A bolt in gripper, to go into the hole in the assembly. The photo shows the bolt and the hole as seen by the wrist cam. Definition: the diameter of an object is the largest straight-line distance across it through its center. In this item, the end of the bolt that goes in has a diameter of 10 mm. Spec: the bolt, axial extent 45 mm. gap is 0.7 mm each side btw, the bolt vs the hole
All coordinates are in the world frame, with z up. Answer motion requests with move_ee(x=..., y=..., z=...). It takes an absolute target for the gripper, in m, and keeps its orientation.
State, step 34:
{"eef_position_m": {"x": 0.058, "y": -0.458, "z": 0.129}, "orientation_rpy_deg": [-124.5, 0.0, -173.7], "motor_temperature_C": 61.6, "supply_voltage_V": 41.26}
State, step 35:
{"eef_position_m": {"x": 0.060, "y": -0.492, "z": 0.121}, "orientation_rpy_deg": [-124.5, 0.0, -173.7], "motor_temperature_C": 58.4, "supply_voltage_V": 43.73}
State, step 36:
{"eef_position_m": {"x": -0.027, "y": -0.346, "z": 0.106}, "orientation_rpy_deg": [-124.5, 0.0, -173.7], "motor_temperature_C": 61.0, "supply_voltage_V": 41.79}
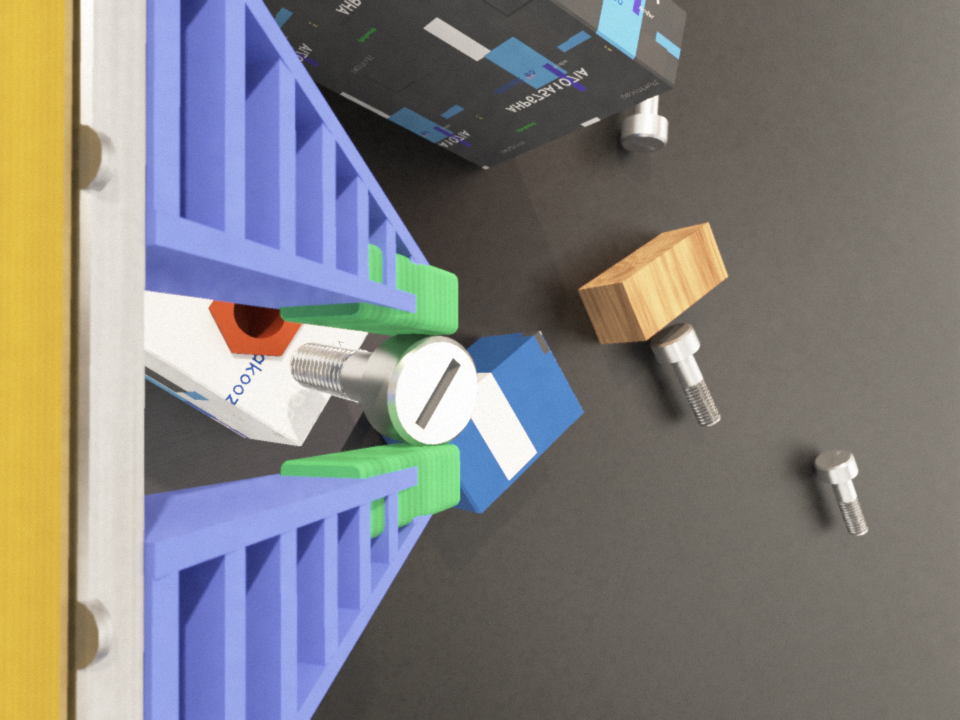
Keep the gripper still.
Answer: move_ee(x=-0.027, y=-0.346, z=0.106)
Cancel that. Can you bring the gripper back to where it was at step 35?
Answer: move_ee(x=0.060, y=-0.492, z=0.121)
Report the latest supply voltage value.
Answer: 41.79 V
